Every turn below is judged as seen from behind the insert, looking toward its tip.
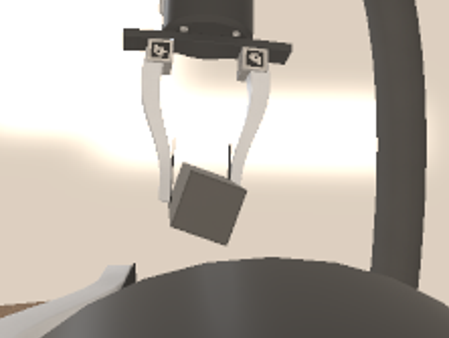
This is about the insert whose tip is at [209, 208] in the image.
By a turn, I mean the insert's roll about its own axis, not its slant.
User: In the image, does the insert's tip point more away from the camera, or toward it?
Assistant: Toward

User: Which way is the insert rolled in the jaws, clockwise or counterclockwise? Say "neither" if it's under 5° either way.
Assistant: Counterclockwise

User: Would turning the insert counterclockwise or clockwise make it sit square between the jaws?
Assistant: Clockwise
